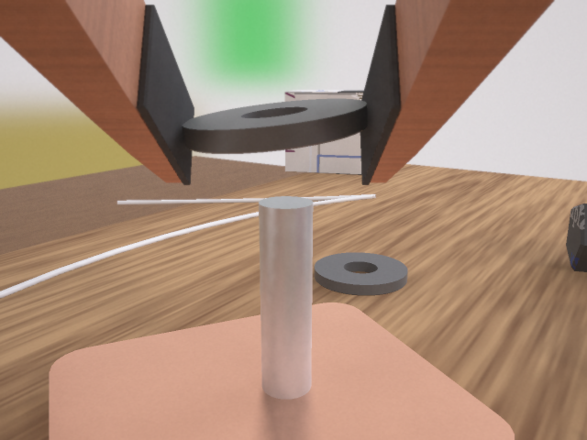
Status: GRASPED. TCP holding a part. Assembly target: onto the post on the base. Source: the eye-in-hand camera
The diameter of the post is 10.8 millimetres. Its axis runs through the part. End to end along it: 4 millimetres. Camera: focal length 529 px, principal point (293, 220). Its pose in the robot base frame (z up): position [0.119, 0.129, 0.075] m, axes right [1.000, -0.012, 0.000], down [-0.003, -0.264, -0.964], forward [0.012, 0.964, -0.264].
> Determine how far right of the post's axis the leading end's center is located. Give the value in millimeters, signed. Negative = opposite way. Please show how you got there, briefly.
Leading end at (276, 133), post at (285, 202)
Gap along the axis ≈ 13.4 mm
Pushed straight on, it lands at (277, 201)
Its miss has a component of 8.5 px left
Scale that way ≈ 5.01 px/mm
Offset = 8.5 / 5.01 = 1.7 mm
=> -1.7
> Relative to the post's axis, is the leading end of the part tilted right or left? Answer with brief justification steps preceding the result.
Leading end at (276, 133)
10 mm back along its center line: (270, 81)
If it were straight, that would be at (276, 80)
The difference has a component of 5.8 px left
At about 5.31 px/mm, that's 5.8 / 5.31 = 1.1 mm
Its rear end leans asin(1.1 / 10) = 6° that way, so its leading end points right
=> right
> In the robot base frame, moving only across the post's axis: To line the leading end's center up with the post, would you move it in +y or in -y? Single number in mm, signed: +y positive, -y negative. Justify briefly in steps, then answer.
Move right ≈ 1.7 mm, along [1.00, 0.01, 0.00]
Move away from the camera ≈ -1.0 mm, along [-0.01, 1.00, 0.00]
y: 1.7 × 0.01 + -1.0 × 1.0 = -1.0 mm
=> -1.0
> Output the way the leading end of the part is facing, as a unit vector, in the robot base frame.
[0.11, 0.06, -0.99]
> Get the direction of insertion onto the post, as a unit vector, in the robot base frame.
[0.00, 0.00, -1.00]
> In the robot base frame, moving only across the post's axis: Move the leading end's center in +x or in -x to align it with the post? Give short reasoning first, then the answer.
Move right ≈ 1.7 mm, along [1.00, 0.01, 0.00]
Move away from the camera ≈ -1.0 mm, along [-0.01, 1.00, 0.00]
x: 1.7 × 1.0 + -1.0 × -0.01 = 1.7 mm
=> +x
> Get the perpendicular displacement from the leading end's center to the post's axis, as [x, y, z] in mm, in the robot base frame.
[1.7, -1.0, 0.0]
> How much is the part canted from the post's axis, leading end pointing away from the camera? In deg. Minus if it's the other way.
3
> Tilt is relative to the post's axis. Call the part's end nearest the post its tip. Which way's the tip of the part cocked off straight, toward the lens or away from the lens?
Away
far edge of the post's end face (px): (285, 196)
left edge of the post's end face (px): (258, 202)
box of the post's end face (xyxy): [258, 196, 313, 208]
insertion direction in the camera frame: [0.00, 0.96, 0.26]
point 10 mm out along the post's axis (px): (285, 152)
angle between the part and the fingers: 56°
